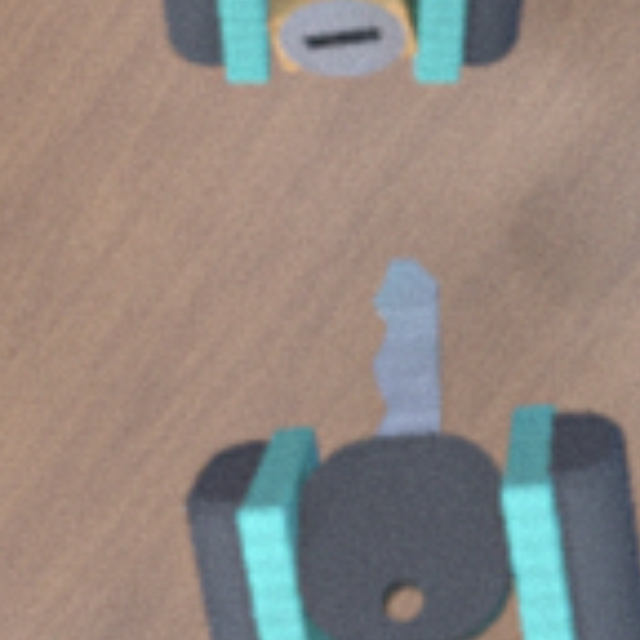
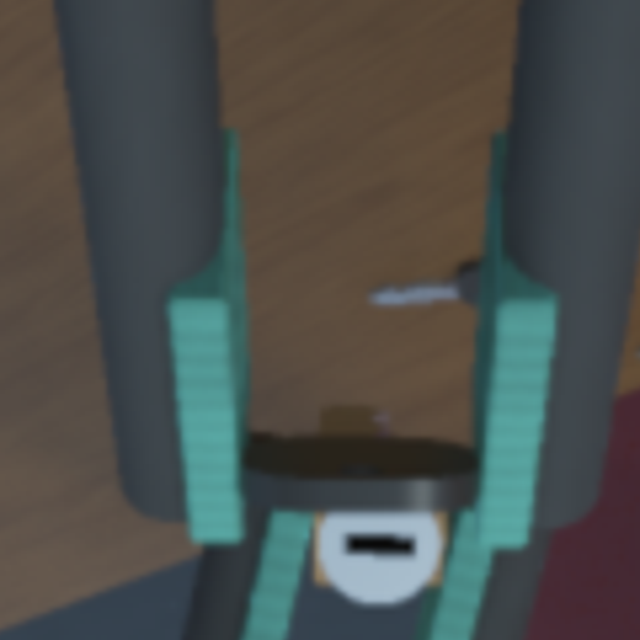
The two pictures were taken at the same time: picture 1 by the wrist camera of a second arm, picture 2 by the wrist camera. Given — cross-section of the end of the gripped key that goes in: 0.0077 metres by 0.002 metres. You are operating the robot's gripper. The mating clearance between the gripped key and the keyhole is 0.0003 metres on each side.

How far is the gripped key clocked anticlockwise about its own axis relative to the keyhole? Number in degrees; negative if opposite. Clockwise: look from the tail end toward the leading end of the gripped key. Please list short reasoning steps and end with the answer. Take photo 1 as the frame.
Across its leading end, its midline runs from [392, 265] to [413, 263]
Matched to the keyhole, that would run from [392, 265] to [413, 263]
So it's rolled about 0°
Final answer: 0
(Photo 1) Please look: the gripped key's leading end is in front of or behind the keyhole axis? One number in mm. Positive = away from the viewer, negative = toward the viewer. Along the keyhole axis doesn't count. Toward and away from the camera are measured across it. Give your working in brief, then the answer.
Photo 1: leading end at [402, 264], keyhole at [342, 38]
Photo 2: leading end at [356, 413], keyhole at [379, 545]
Let g be the gap along the axis, d the offset away from photo 1's camera, and s the offset to the right in photo 1
s ≈ 6.2 mm
In photo 1 it looks 24.4 mm out along the axis: 0.8 g + 0.6 d - 0.01 s = 24.4
In photo 2 it looks -13.6 mm out along the axis: 0.23 g - 0.94 d - 0.23 s = -13.6
Solving: g = 17.6 mm, d = 17.3 mm
Final answer: 17.3
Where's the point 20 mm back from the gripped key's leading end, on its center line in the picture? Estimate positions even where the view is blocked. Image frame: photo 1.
[404, 436]
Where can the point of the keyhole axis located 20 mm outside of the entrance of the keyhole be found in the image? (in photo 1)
[342, 198]
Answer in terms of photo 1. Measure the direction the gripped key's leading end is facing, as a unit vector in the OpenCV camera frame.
[0.01, -0.81, 0.59]
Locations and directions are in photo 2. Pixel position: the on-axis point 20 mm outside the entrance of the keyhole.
[380, 589]
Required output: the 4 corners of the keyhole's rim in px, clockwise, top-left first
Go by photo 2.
[343, 533], [415, 534], [414, 556], [342, 555]
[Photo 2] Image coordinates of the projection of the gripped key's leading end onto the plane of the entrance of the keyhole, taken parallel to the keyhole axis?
[357, 386]
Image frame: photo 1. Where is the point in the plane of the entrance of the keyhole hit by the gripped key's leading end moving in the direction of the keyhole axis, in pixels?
[400, 129]
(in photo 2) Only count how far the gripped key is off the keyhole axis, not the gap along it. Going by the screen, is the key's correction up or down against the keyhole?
The correction is down on the screen.
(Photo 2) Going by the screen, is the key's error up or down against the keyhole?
The error is up on the screen.
